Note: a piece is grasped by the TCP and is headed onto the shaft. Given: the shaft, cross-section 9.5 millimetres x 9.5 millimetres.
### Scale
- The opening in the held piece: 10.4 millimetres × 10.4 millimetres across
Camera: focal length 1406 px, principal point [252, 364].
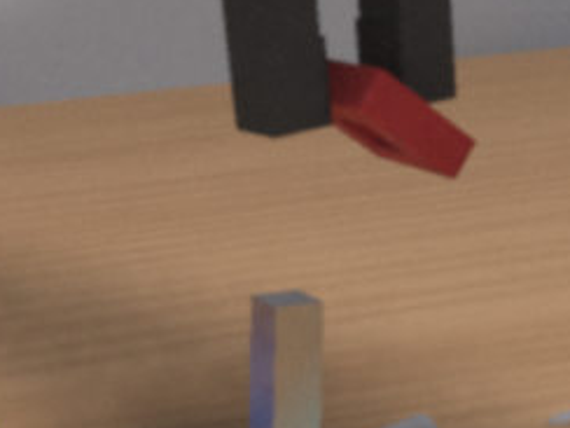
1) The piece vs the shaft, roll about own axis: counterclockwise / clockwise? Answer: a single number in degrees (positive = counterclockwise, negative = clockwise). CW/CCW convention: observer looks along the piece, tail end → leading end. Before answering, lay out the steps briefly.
Across its leading end, its midline runs from [319, 100] to [416, 168]
Matched to the shaft, that would run from [318, 99] to [418, 169]
So it's rolled about 3° counterclockwise
=> 3
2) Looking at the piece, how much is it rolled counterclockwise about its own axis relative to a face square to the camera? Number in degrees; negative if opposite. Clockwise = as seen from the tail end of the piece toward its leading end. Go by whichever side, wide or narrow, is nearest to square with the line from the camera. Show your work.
Across its leading end, its midline runs from [319, 100] to [416, 168]
Square to the camera, that would run from [307, 100] to [431, 170]
So it's rolled about 34° counterclockwise
=> 34
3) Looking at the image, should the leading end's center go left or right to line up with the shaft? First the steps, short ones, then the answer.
Leading end at [369, 135], shaft at [287, 298]
Gap along the axis ≈ 28.6 mm
Pushed straight on, it lands at [363, 298]
Its miss has a component of 76.2 px right
Scale that way ≈ 5.69 px/mm
Offset = 76.2 / 5.69 = 13.4 mm
=> left
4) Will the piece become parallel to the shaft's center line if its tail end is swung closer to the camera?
yes
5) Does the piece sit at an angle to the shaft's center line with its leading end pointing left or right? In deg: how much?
left, 28°
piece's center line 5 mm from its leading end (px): [383, 109]
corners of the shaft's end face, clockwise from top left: [251, 295], [298, 289], [323, 301], [275, 307]
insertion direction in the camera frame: [-0.01, 0.96, 0.29]
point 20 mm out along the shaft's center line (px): [289, 185]
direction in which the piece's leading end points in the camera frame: [-0.49, 0.87, 0.02]
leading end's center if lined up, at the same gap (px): [290, 135]
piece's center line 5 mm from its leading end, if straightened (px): [370, 105]
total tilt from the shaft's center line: 32°
